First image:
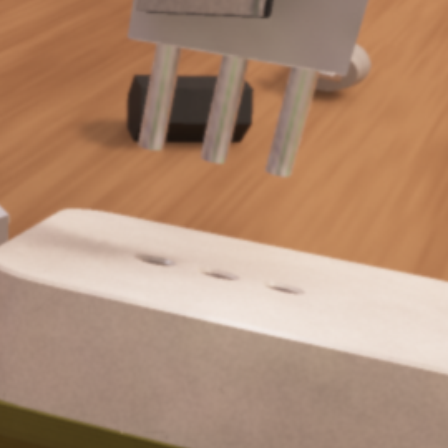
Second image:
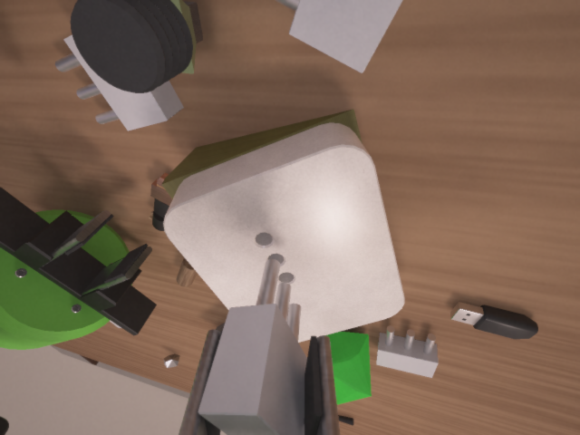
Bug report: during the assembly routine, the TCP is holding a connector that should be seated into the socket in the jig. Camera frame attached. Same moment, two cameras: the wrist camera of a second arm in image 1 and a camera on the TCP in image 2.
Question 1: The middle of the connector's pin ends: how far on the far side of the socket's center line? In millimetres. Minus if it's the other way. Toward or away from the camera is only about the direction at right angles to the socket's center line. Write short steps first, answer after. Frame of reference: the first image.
The first image: leading end at x=213, y=159, socket at x=218, y=273
The second image: leading end at x=284, y=287, socket at x=275, y=260
Let g be the gap along the axis, d the offset away from the first image's camera, and s the offset to the right in the first image
s ≈ -5.7 mm
In the first image it looks 20.6 mm out along the axis: 0.98 g + 0.2 d = 20.6
In the second image it looks 2.7 mm across the axis (right is positive): 0.94 d + 0.35 s = 2.7
Solving: g = 20.0 mm, d = 5.0 mm
Answer: 5.0

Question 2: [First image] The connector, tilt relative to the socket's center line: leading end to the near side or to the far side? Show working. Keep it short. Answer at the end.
If it were straight, the connector would be seen about 86° from end-on
It's seen about 76° from end-on
Its tail end leans 86 - 76 = 10° to the near side, so its leading end points to the far side
Answer: Far side

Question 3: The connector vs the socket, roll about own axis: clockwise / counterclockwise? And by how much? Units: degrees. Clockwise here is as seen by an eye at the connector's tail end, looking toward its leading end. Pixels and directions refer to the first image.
Clockwise, 3°

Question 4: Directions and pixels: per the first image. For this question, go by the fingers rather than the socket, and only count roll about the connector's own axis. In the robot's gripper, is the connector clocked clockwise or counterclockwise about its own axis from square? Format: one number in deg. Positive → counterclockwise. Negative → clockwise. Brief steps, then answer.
Across its leading end, its midline runs from x=139, y=144 to x=289, y=174
Square in the fingers, that would run from x=149, y=139 to x=283, y=181
So it's rolled about 21° counterclockwise
Answer: 21

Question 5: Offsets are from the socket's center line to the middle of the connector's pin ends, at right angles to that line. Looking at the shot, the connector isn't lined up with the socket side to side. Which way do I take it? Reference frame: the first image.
Right

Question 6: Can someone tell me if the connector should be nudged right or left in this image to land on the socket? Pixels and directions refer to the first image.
It should be nudged right.
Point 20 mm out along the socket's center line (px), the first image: x=243, y=167
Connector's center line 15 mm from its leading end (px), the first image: x=231, y=77
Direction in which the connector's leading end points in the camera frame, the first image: [-0.12, 0.88, 0.46]
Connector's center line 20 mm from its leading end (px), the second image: x=276, y=343
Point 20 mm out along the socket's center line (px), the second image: x=277, y=300
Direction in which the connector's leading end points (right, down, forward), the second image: [0.11, -0.64, 0.76]
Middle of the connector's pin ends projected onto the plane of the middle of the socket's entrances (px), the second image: x=282, y=247
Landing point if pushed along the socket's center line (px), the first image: x=189, y=262

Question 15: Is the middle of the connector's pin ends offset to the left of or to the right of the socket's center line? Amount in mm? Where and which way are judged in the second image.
Right, 2.8 mm
